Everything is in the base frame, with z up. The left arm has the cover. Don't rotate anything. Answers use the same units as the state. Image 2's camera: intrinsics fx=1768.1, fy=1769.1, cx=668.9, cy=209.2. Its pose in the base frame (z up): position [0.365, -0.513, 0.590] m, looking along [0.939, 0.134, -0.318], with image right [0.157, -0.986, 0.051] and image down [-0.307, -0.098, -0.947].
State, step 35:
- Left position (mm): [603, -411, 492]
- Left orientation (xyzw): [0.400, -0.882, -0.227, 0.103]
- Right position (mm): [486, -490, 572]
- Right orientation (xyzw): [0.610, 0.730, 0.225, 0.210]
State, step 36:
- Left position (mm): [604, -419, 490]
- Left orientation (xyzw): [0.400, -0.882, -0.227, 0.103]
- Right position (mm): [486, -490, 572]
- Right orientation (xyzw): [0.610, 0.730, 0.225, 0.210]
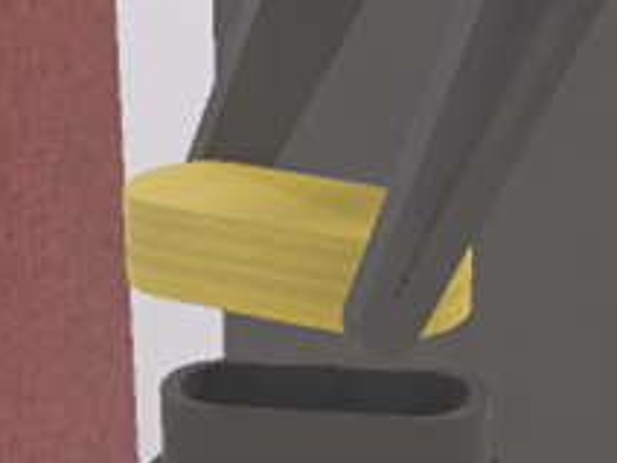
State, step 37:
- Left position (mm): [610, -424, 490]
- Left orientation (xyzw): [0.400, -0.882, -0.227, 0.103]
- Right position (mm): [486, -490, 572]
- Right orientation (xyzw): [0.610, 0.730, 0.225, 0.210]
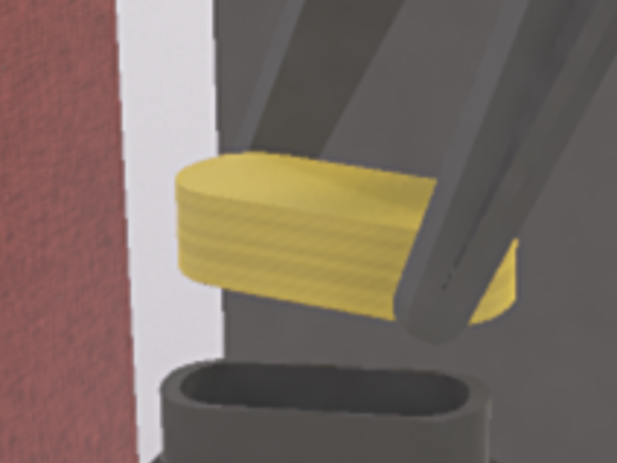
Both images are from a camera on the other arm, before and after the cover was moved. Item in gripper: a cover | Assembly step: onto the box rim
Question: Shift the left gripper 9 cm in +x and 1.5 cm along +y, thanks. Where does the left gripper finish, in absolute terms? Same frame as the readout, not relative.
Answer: [700, -409, 490]
